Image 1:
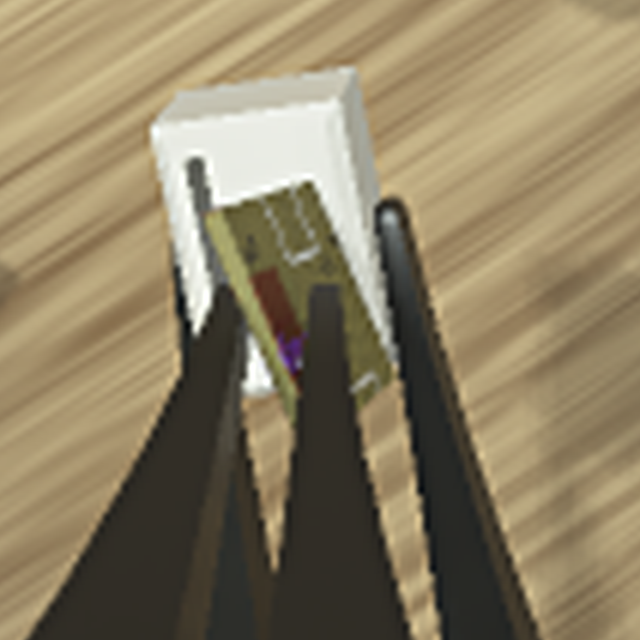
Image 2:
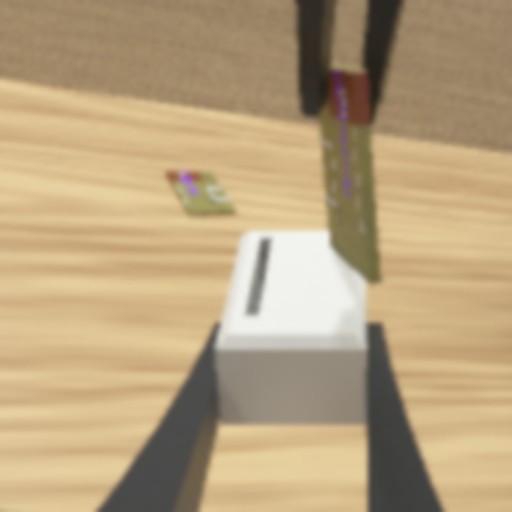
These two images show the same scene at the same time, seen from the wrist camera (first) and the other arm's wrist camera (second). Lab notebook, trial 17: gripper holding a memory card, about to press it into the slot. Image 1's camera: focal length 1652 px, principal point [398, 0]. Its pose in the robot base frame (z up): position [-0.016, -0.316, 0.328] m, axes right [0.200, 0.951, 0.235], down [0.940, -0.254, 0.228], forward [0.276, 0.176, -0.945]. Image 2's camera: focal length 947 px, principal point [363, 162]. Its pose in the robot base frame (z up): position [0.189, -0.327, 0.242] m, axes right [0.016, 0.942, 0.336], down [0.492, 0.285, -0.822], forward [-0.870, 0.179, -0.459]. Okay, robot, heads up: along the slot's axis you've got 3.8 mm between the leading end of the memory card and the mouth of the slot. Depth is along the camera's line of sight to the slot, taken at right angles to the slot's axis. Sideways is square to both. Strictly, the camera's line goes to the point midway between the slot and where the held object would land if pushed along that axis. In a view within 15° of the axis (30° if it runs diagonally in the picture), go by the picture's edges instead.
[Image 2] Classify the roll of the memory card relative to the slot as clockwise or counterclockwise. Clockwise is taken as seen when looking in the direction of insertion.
counterclockwise
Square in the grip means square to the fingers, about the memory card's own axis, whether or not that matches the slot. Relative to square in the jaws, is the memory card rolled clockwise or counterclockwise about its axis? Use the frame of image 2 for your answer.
counterclockwise
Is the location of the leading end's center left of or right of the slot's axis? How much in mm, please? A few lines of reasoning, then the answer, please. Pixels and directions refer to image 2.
Leading end at [353, 264], slot at [259, 273]
Gap along the axis ≈ 3.8 mm
Pushed straight in, it lands at [353, 285]
Its miss has a component of 94.0 px right
Scale that way ≈ 6.08 px/mm
Offset = 94.0 / 6.08 = 15.5 mm
Answer: right, 15.5 mm
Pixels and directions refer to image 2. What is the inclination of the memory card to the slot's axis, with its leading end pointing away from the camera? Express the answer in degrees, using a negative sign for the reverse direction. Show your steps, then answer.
If it were straight, the memory card would be seen about 59° from end-on
It's seen about 74° from end-on
Its tail end leans 74 - 59 = 15° away from the camera, so its leading end points towards the camera
Answer: -15
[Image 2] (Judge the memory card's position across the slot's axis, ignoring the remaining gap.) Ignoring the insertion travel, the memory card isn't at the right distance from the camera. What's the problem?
It's too close to the camera.
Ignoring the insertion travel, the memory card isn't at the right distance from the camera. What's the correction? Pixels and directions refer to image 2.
Move it farther from the camera.
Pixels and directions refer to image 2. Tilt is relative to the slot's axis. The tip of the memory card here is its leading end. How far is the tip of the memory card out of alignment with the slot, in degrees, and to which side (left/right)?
3 degrees, right
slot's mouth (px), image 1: [214, 256]
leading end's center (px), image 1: [346, 280]
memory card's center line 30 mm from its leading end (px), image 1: [266, 325]
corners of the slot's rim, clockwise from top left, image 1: [182, 159], [203, 156], [244, 352], [224, 354]
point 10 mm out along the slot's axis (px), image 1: [194, 291]
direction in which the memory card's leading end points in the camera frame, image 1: [0.22, 0.02, 0.97]
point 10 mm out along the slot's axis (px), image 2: [256, 221]
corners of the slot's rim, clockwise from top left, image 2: [259, 237], [273, 237], [259, 315], [243, 315]
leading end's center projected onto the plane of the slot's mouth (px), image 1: [351, 267]
